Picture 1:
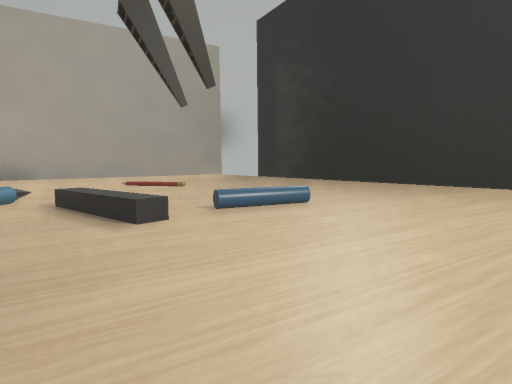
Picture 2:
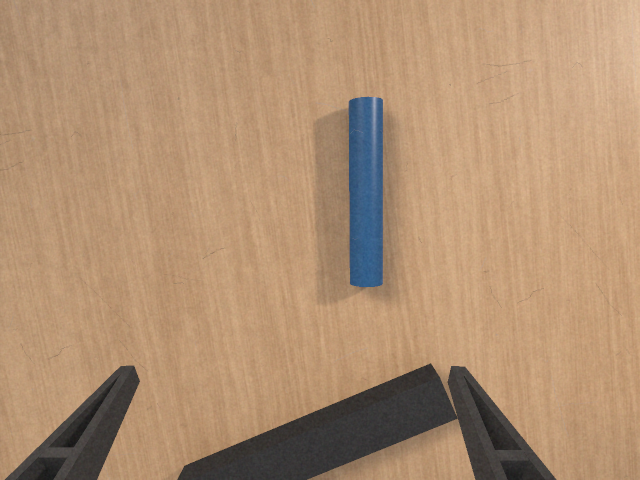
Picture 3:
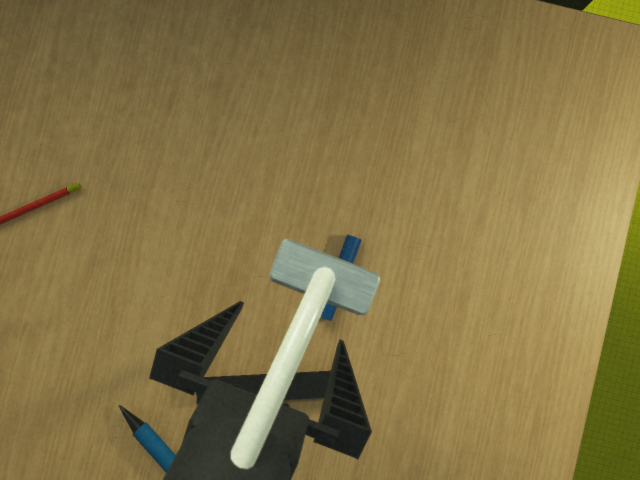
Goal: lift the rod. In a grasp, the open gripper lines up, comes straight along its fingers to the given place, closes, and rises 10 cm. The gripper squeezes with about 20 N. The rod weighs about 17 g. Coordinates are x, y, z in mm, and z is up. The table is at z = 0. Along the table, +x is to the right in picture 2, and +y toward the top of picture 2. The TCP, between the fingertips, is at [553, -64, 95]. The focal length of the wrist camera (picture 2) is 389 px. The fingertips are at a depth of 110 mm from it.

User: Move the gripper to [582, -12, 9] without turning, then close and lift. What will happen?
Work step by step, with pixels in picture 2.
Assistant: Open fingertips: [277, 193] and [457, 191]
Their height above the table: 9 mm
Way in: clear.
The fingers overlap it by 10 mm from their tips.
Width at the pads: 15 mm
Once gripped, the pads press on it head-on.
Weight: about 17 g
Center of mass: [366, 194]
The pads can hold that.
Answer: It's held firmly, and lifts cleanly.
